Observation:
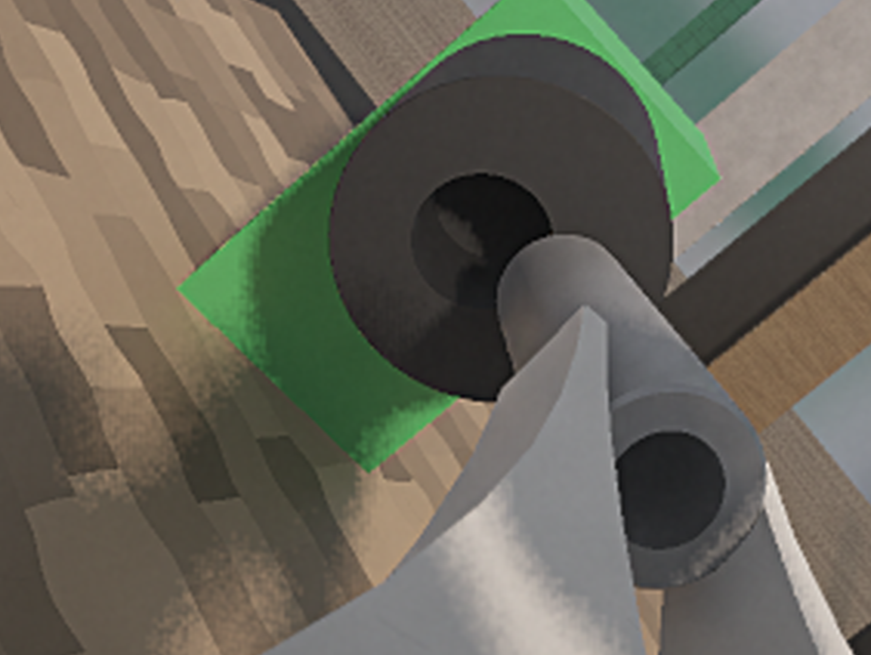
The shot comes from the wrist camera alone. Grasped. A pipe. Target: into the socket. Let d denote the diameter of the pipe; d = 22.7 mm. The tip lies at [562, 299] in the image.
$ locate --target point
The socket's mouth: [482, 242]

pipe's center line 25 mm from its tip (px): [585, 342]
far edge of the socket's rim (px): [468, 307]
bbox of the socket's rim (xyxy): [411, 173, 553, 308]
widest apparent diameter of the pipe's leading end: 132 px
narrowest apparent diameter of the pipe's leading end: 125 px
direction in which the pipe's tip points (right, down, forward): [-0.22, -0.11, 0.97]
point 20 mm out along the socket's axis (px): [468, 281]
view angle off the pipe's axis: 17.0°
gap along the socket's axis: 7.6 mm
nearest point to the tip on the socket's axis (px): [477, 256]
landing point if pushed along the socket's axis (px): [564, 283]
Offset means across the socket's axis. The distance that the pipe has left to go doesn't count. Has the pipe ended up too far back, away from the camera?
Yes
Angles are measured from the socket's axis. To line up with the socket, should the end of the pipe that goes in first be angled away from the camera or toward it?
toward
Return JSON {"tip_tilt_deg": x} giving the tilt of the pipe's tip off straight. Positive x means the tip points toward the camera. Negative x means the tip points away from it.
{"tip_tilt_deg": -8.1}
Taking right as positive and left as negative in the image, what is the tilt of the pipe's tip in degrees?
-8.8°
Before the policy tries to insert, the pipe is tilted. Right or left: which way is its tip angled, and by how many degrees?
Left, 8.8 degrees
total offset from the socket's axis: 16.4 mm
